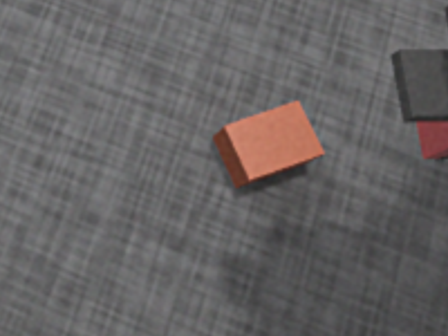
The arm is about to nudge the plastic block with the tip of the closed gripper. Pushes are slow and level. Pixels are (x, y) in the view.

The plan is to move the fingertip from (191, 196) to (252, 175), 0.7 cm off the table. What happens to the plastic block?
It slides, and turns counterclockwise by about 15° (seen from above).
